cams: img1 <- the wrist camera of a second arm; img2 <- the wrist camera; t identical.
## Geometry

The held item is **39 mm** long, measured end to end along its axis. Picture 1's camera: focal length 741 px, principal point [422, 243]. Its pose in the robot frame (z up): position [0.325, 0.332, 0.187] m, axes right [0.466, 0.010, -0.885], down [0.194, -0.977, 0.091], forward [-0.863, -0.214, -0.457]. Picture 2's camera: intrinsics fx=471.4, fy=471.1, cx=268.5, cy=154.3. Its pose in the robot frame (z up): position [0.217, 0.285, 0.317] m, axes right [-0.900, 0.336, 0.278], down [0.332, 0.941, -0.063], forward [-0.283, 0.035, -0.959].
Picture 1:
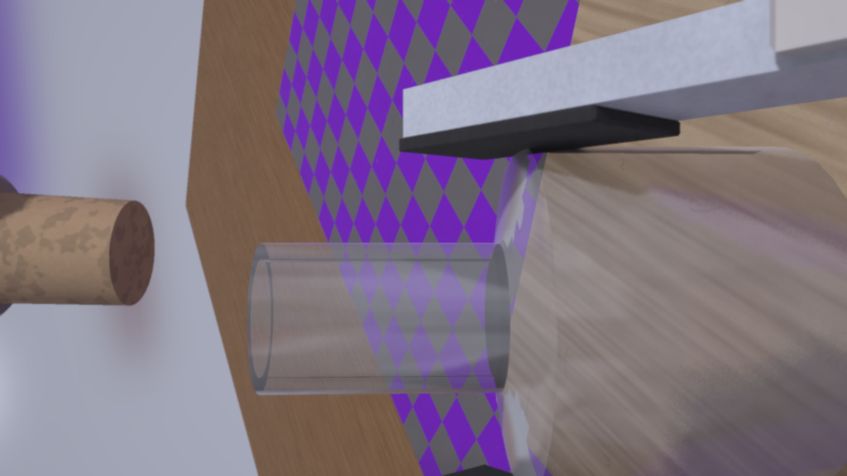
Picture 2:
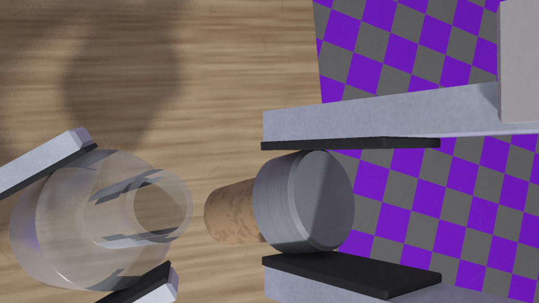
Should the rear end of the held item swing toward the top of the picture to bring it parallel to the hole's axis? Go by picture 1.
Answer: no
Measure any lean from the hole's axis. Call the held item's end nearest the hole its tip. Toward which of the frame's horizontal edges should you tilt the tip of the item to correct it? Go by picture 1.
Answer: Toward the top edge
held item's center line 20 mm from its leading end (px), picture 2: [272, 207]
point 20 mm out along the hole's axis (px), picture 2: [192, 197]
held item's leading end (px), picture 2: [226, 215]
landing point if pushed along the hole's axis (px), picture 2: [189, 222]
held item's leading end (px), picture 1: [133, 253]
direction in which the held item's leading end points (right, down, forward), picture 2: [-0.70, 0.21, 0.68]
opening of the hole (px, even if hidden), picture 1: [261, 318]
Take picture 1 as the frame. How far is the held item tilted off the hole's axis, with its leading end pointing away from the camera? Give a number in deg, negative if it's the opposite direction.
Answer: -5
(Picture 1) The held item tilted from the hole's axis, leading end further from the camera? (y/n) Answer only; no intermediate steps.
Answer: no
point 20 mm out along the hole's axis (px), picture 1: [137, 318]
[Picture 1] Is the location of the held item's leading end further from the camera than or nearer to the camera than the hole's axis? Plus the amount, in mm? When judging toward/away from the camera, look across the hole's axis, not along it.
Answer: further, 5 mm
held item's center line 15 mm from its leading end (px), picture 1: [47, 249]
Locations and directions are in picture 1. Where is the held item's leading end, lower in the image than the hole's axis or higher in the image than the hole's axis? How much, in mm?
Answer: higher, 11 mm
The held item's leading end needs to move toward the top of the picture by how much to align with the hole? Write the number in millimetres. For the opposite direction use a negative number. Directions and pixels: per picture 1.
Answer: -11
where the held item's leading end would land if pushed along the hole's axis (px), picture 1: [267, 252]
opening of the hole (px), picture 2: [161, 205]
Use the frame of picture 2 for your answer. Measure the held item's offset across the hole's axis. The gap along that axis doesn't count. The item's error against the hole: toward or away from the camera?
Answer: Away
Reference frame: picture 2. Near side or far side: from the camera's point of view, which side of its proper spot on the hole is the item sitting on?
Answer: Far side
